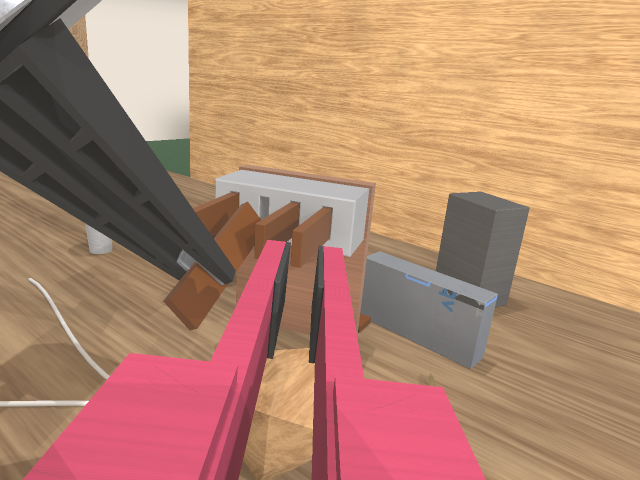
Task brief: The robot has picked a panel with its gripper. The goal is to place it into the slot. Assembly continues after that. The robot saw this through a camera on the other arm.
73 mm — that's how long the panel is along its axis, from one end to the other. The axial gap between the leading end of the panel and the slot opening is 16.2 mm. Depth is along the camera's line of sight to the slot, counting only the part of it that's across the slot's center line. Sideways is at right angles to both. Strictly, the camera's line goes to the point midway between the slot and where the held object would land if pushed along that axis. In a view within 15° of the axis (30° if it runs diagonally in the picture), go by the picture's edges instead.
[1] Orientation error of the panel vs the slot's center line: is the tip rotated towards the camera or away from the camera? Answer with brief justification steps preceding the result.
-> Tip at [254, 215]
50 mm back along its center line: [207, 278]
If it were straight, that would be at [202, 245]
The difference has a component of 16.4 px away from the camera
At about 1.87 px/mm, that's 16.4 / 1.87 = 8.8 mm
Its rear end leans asin(8.8 / 50) = 10° that way, so its tip points towards the camera
Answer: towards

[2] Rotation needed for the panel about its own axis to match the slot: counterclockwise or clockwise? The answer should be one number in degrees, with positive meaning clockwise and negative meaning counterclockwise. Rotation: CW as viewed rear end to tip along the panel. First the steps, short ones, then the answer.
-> Across its tip, its midline runs from [244, 202] to [263, 228]
Matched to the slot, that would run from [252, 201] to [256, 229]
So it's rolled about 32° counterclockwise
Answer: 32

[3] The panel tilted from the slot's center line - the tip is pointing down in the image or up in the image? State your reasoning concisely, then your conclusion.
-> Tip at [254, 215]
50 mm back along its center line: [207, 278]
If it were straight, that would be at [202, 245]
The difference has a component of 31.7 px down in the image
At about 2.32 px/mm, that's 31.7 / 2.32 = 13.7 mm
Its rear end leans asin(13.7 / 50) = 16° that way, so its tip points up in the image
Answer: up

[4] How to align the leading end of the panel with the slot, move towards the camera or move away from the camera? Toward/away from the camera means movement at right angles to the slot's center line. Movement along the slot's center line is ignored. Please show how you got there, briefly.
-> Tip at [254, 215], slot at [263, 212]
Gap along the axis ≈ 16.2 mm
Pushed straight in, it lands at [267, 208]
Its miss has a component of 5.3 px towards the camera
Scale that way ≈ 1.58 px/mm
Offset = 5.3 / 1.58 = 3.4 mm
Answer: away
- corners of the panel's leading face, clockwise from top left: [241, 204], [248, 201], [266, 227], [260, 229]
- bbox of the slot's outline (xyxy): [258, 196, 268, 228]
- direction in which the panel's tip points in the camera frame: [0.32, -0.58, 0.75]
